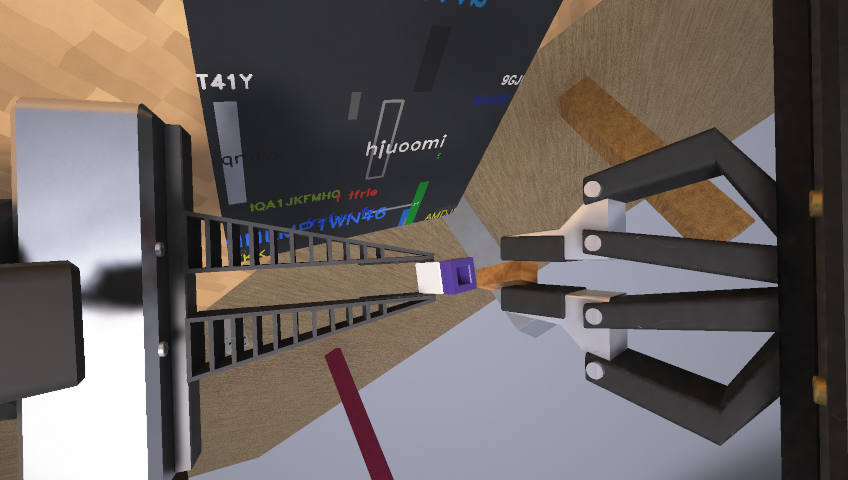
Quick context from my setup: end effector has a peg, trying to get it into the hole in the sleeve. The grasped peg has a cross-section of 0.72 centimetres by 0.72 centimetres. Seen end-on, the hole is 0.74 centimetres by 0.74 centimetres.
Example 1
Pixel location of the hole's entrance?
x=464, y=275
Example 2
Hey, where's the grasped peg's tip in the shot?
x=484, y=279
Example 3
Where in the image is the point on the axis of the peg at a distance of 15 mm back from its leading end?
x=509, y=274
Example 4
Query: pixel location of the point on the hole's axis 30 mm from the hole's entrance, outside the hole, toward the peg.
x=524, y=274
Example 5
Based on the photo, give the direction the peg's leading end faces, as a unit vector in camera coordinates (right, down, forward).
[-0.45, 0.21, 0.87]
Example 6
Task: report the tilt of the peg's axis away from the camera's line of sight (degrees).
36.5
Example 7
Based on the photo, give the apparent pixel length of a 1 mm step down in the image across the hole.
2.4
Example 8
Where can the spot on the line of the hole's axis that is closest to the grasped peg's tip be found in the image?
x=486, y=274
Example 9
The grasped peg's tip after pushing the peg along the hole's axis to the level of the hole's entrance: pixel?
x=462, y=279
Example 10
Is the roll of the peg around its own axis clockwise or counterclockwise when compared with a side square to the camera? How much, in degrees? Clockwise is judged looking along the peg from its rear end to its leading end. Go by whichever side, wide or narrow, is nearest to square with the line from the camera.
20.7 deg clockwise
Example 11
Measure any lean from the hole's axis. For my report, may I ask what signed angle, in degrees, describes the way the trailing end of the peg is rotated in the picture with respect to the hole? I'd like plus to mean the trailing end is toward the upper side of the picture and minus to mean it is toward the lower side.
+6.8°
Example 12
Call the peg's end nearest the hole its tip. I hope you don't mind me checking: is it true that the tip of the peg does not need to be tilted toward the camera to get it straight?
No
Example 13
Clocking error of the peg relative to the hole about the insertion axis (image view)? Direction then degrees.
CW 22.1 deg
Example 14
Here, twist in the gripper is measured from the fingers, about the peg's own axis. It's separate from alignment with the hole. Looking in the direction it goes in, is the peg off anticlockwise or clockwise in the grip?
clockwise
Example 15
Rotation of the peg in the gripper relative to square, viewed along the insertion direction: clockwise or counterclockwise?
Clockwise
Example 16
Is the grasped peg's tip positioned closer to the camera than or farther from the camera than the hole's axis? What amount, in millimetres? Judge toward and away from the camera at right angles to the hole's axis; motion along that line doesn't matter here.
1 mm closer
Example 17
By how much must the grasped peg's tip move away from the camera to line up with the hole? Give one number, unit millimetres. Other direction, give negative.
1
